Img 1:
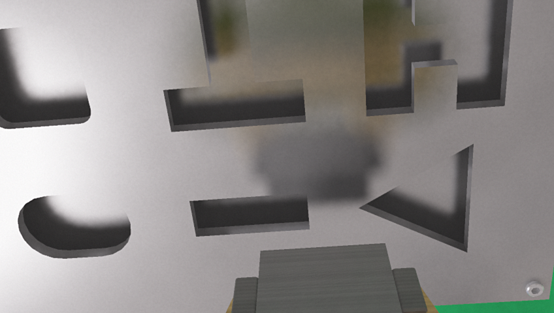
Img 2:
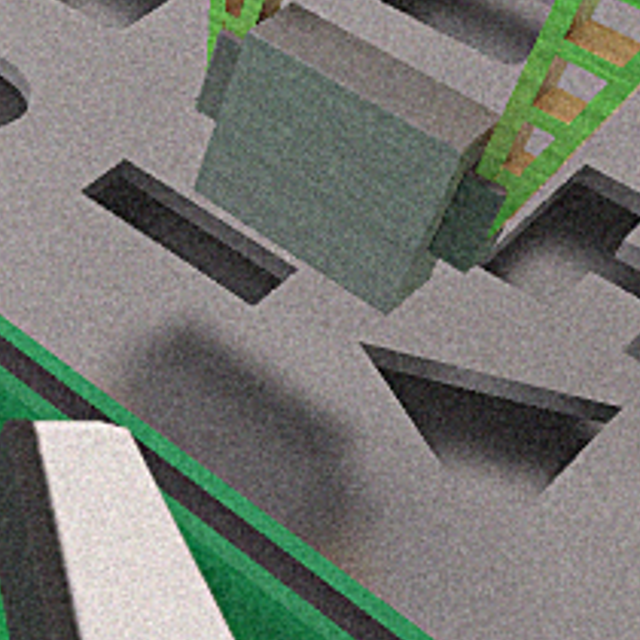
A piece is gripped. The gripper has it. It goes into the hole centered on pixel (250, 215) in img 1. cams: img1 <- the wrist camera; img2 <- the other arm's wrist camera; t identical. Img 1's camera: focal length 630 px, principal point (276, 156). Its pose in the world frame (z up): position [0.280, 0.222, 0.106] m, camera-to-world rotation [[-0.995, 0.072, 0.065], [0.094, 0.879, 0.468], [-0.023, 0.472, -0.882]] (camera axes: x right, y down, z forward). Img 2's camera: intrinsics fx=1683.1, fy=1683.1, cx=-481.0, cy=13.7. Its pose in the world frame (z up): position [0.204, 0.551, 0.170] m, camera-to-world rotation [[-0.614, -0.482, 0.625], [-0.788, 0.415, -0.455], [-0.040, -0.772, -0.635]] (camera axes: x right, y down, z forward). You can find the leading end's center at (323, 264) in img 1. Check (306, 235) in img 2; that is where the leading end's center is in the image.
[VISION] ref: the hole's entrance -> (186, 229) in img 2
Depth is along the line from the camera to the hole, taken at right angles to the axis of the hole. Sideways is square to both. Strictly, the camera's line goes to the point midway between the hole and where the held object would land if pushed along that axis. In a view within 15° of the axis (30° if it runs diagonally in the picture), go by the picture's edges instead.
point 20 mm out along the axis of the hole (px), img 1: (245, 253)
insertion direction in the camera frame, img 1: [0.02, -0.47, 0.88]
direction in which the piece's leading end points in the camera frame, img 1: [0.02, -0.44, 0.90]
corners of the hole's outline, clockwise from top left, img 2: (79, 191), (125, 158), (298, 269), (253, 307)
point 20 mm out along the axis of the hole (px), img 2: (210, 150)
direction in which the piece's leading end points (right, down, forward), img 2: [0.00, 0.78, 0.62]
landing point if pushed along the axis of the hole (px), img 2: (277, 315)
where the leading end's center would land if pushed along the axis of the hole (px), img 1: (320, 224)

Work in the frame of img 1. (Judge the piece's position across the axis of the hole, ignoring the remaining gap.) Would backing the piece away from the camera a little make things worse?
Yes

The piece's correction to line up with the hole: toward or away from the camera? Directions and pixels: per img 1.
Toward

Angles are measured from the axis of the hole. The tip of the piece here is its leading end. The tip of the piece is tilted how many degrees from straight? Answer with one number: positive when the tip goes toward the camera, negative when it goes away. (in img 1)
-2°

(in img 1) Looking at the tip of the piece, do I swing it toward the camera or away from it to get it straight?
Toward
